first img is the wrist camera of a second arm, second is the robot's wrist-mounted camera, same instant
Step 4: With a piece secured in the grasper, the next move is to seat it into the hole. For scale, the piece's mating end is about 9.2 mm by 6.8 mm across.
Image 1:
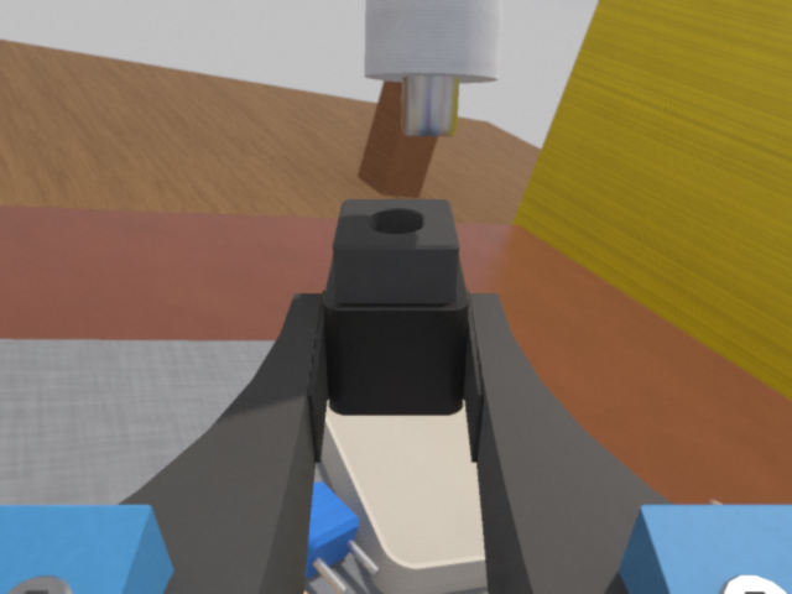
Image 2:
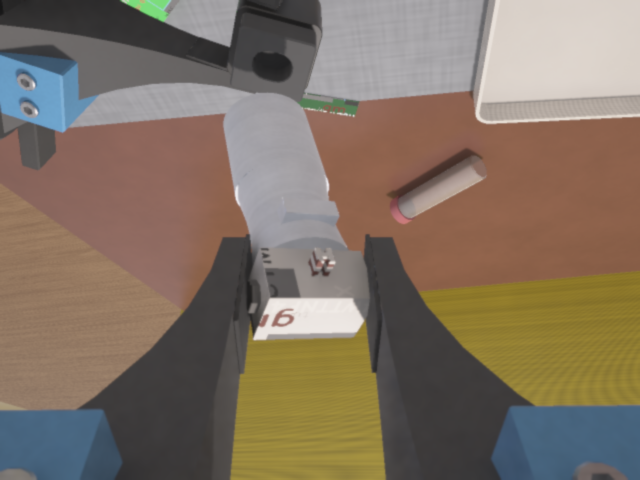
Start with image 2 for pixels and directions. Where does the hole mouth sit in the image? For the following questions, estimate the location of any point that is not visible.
(272, 66)

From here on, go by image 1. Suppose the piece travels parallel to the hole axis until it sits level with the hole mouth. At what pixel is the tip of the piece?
(426, 223)

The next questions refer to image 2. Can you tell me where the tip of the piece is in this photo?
(261, 106)

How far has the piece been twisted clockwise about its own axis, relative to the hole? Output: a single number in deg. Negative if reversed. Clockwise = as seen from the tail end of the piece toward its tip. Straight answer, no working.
+1.8

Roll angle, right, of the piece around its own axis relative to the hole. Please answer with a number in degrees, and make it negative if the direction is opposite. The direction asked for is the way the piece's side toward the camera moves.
+1.8

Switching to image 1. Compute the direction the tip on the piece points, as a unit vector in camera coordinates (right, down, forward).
[-0.03, 0.97, 0.25]

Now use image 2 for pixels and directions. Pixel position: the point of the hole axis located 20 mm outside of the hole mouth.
(268, 113)

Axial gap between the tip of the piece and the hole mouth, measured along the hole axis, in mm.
11.4 mm

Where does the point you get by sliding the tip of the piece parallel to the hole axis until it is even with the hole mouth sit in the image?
(263, 80)

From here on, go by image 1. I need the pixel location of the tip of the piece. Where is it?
(428, 135)

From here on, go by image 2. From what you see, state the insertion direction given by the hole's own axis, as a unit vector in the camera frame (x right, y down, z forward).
[-0.02, -0.71, 0.71]

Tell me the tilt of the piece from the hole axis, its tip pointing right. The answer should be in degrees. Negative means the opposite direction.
-12.1

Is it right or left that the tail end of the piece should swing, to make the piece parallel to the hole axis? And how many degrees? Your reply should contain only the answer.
left, 12.1°

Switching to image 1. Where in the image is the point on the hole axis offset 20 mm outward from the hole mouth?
(396, 60)

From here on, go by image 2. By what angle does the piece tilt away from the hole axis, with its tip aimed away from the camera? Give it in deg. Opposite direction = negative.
-3.0

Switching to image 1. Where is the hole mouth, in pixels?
(396, 220)

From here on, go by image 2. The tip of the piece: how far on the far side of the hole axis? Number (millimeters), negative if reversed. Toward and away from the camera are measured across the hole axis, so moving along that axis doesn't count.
+3.8

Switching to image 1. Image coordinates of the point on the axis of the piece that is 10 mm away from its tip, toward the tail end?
(431, 49)

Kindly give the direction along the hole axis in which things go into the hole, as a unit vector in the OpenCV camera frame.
[0.00, 0.89, 0.45]

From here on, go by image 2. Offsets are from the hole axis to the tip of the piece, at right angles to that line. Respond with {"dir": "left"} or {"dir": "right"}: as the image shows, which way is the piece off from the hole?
{"dir": "left"}

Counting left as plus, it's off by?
1.6 mm

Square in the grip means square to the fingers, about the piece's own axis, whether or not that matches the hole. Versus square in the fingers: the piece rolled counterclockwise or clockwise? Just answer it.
clockwise
